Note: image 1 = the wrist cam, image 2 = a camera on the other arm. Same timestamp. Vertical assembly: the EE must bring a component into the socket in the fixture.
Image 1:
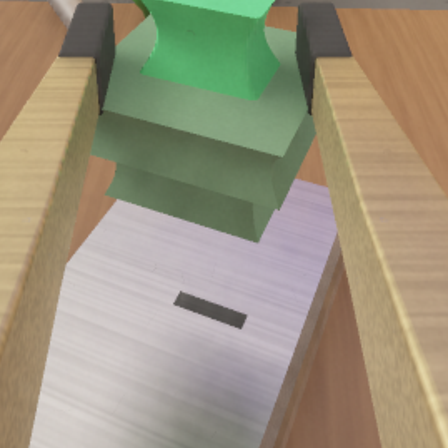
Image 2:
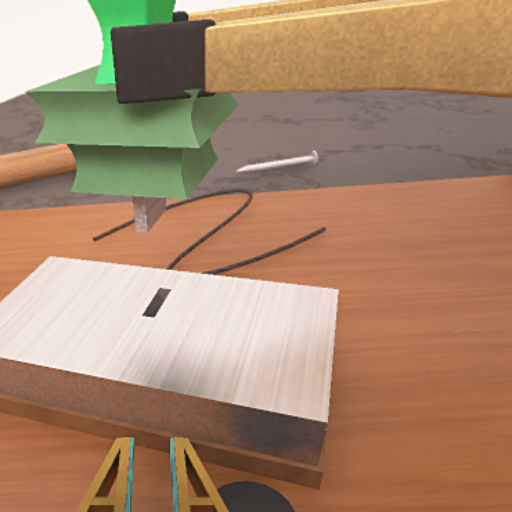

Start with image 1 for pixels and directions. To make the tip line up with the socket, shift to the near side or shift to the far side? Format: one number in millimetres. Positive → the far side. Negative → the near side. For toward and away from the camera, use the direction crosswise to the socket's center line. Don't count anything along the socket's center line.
0.2
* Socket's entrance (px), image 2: (157, 302)
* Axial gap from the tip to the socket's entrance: 28.8 mm
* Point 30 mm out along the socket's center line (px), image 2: (150, 216)
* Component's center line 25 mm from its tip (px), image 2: (145, 131)
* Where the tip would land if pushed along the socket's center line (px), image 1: (209, 310)
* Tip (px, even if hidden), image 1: (210, 217)
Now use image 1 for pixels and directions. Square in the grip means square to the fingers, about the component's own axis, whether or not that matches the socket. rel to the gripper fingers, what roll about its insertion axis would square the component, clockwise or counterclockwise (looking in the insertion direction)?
counterclockwise
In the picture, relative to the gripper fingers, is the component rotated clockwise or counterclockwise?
It's rotated clockwise.
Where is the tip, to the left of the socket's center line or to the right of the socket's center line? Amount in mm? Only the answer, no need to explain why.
Left, 0.1 mm
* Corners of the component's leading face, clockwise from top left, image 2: (155, 209), (165, 210), (147, 232), (136, 231)
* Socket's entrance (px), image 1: (210, 309)
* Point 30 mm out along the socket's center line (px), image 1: (210, 212)
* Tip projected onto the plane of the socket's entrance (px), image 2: (157, 302)
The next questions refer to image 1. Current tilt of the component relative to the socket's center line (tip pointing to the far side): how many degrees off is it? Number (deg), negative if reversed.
0.1
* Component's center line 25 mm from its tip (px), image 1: (210, 123)
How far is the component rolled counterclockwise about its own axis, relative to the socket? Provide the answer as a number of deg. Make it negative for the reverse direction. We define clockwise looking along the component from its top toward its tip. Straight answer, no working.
0.0
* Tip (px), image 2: (151, 220)
